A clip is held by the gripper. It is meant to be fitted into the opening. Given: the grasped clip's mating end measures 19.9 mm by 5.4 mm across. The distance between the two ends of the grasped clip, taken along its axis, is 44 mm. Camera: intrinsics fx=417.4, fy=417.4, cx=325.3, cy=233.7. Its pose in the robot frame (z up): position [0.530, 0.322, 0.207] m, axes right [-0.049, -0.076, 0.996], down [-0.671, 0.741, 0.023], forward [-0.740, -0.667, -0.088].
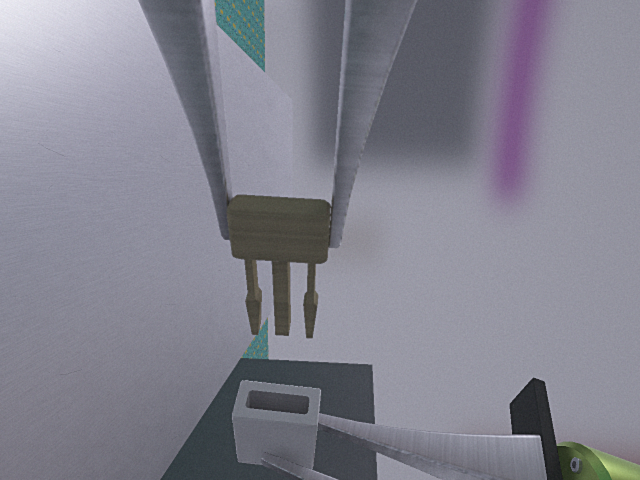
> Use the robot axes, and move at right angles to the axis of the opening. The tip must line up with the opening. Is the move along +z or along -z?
-z
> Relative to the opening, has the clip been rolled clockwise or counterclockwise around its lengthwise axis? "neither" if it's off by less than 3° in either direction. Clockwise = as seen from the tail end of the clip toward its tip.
neither
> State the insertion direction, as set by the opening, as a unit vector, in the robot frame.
[-0.98, 0.18, -0.10]
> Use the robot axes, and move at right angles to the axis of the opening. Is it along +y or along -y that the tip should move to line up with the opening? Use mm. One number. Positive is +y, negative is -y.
4
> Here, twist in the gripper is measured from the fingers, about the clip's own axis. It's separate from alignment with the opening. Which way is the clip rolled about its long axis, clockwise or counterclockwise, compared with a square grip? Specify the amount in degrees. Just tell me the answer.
counterclockwise, 1°
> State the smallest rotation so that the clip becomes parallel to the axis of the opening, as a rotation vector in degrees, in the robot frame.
[0, -2, 0]
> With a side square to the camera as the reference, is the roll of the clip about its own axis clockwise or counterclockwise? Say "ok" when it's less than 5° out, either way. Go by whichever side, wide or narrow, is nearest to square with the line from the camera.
clockwise
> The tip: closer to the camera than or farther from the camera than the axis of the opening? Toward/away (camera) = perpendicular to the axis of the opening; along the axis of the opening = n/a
farther
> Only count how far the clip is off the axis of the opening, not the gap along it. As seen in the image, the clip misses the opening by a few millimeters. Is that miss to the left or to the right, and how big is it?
To the right, 2 mm
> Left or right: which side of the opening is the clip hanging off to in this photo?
right
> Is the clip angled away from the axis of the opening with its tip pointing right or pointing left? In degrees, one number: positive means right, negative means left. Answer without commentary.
2
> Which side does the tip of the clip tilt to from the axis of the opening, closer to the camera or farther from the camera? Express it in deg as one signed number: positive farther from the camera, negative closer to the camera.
-1
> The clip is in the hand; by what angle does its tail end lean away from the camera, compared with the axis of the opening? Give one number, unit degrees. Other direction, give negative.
1
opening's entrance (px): [277, 402]
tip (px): [283, 329]
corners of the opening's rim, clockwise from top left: [249, 389], [310, 396], [307, 414], [244, 407]
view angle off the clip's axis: 40°
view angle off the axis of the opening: 30°
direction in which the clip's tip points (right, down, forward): [-0.04, 0.80, 0.60]
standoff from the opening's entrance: 33 mm
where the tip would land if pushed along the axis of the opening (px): [282, 391]
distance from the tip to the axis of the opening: 4 mm
